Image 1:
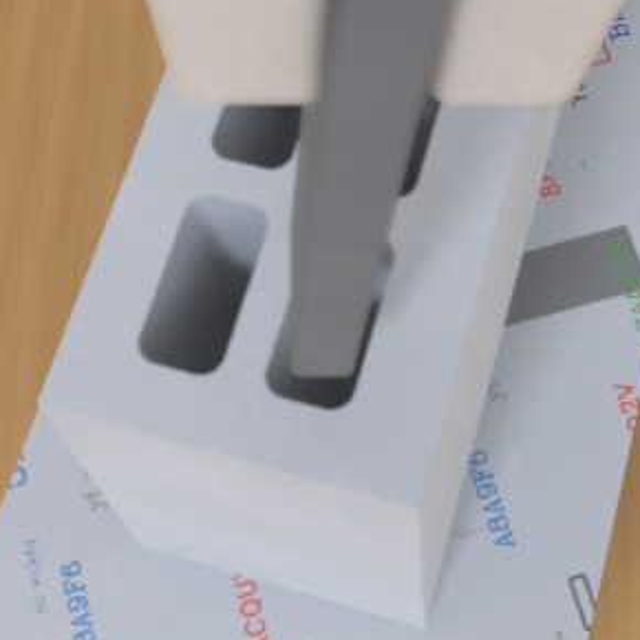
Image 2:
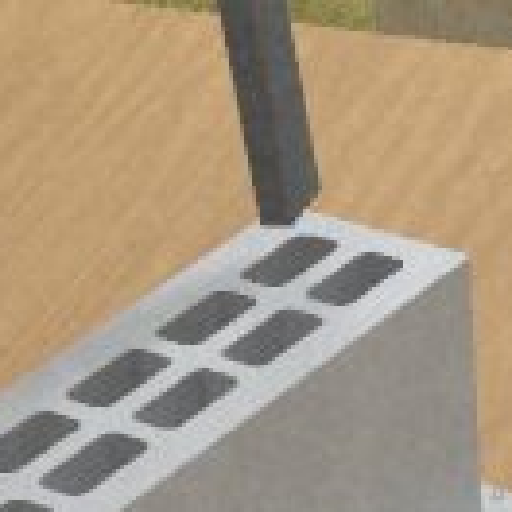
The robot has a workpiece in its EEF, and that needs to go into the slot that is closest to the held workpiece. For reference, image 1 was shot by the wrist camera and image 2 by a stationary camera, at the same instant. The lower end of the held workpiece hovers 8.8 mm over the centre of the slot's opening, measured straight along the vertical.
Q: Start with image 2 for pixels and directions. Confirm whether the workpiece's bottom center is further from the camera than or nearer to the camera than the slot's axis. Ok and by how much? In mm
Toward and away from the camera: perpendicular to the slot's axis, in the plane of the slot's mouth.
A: further, 1 mm
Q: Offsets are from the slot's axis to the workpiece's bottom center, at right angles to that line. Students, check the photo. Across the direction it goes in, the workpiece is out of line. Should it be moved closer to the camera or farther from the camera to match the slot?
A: Closer
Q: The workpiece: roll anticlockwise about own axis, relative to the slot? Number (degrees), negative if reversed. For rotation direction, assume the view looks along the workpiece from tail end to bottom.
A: 17
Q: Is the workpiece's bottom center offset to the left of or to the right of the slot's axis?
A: right
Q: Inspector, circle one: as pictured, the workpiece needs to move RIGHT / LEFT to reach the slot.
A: Left
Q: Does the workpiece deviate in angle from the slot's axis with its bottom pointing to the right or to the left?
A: right
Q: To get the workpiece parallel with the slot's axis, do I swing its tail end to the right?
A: yes
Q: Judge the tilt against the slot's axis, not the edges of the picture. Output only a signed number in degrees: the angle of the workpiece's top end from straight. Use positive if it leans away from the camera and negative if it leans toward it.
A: 5
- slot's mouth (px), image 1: [330, 314]
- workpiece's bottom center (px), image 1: [321, 295]
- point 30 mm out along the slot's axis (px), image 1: [307, 178]
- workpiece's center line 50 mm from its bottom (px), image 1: [367, 28]
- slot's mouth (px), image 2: [290, 260]
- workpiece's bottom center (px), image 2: [291, 208]
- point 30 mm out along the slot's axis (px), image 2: [276, 93]
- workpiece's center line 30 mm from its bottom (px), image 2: [258, 34]
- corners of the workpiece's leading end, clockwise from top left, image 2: [290, 190], [322, 189], [292, 227], [259, 227]
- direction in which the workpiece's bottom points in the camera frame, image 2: [0.12, 0.83, 0.55]
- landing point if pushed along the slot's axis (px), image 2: [295, 256]
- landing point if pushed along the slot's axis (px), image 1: [327, 329]
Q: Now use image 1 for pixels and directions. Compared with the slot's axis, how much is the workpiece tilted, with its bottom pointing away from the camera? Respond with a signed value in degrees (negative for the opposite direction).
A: 4
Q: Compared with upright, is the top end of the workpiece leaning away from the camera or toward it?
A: toward
